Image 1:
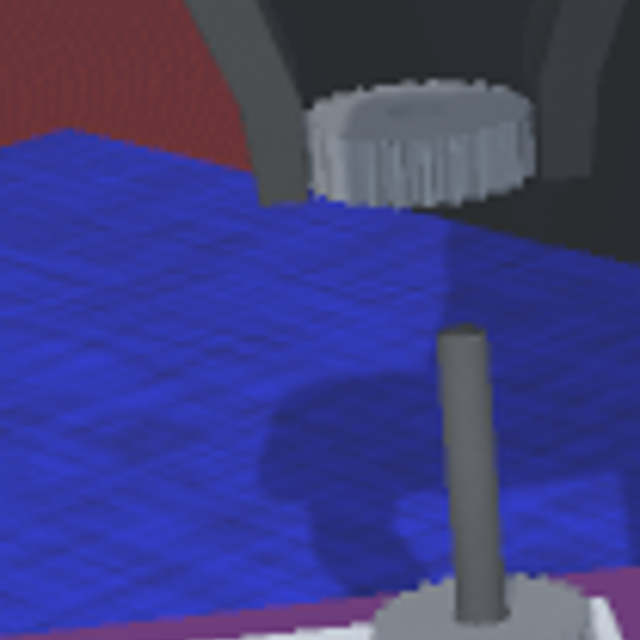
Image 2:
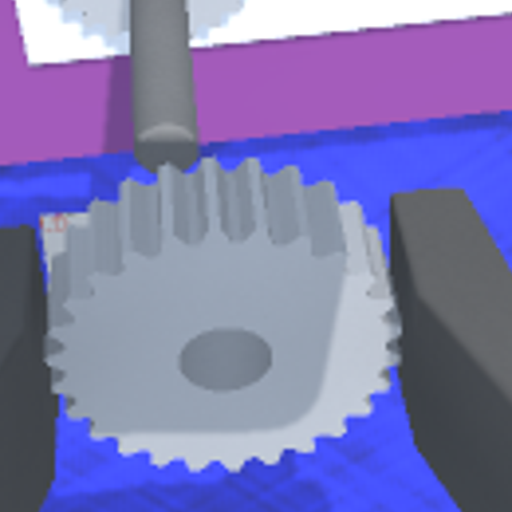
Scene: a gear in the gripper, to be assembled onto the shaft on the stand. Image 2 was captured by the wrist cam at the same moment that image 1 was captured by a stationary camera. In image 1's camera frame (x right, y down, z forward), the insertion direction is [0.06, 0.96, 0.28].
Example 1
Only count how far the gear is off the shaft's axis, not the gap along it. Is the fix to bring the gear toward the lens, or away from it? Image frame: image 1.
Away from the lens, 4.0 mm.
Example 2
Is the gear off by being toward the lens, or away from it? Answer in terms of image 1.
Toward the lens, 4.0 mm.
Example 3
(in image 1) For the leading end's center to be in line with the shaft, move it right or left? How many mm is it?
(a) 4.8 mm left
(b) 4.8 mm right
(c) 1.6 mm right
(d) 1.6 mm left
b
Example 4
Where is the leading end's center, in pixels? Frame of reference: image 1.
[420, 174]
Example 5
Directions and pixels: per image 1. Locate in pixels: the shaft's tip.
[461, 331]
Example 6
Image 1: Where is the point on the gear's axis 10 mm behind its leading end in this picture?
[416, 116]
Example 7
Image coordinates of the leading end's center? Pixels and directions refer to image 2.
[219, 287]
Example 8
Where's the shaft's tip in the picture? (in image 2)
[166, 153]
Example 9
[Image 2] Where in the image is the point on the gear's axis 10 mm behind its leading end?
[225, 354]
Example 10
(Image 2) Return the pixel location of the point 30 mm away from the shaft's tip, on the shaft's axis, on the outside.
[176, 323]
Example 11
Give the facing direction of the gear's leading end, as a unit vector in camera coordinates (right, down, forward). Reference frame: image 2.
[-0.07, -0.70, 0.71]
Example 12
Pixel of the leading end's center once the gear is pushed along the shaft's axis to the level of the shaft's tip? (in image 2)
[204, 127]
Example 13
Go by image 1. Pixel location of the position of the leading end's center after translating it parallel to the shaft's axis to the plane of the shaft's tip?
[433, 340]
